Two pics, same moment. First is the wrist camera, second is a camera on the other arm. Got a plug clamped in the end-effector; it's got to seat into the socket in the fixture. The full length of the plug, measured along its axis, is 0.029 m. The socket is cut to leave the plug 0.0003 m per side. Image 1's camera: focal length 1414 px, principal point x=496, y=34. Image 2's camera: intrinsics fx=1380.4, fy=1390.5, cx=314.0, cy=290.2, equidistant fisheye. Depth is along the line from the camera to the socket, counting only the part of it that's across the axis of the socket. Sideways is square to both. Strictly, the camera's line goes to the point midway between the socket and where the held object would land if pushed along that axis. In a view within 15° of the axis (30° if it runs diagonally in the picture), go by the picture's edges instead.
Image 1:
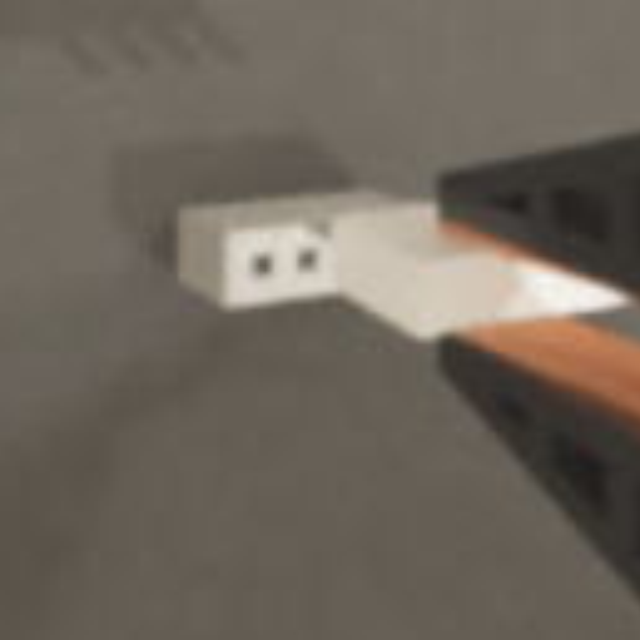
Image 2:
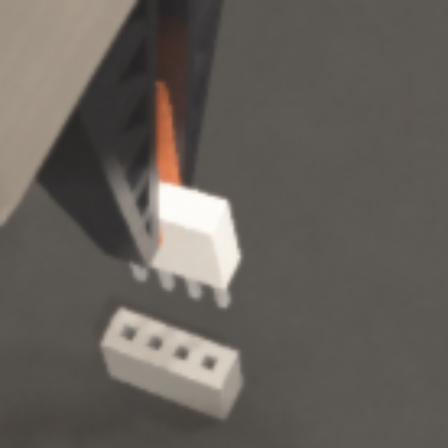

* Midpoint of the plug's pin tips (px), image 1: x=383, y=212
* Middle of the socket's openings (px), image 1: x=330, y=257
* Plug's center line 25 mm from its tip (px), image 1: x=513, y=270
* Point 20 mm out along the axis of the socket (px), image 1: x=427, y=299
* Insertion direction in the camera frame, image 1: [-0.55, -0.06, 0.83]
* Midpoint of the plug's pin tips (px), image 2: x=182, y=289
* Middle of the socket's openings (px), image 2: x=168, y=346
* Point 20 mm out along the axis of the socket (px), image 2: x=156, y=290
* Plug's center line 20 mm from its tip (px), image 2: x=163, y=227
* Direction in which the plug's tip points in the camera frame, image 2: [0.06, 0.48, 0.88]
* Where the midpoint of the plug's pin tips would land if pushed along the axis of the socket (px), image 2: x=187, y=317
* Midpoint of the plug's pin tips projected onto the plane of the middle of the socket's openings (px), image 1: x=337, y=196
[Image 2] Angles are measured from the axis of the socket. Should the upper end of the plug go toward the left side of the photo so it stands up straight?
No
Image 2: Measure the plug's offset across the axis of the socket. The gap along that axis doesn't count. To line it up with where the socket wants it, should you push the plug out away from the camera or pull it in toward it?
Pull in
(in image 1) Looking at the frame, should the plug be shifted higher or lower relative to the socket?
Lower
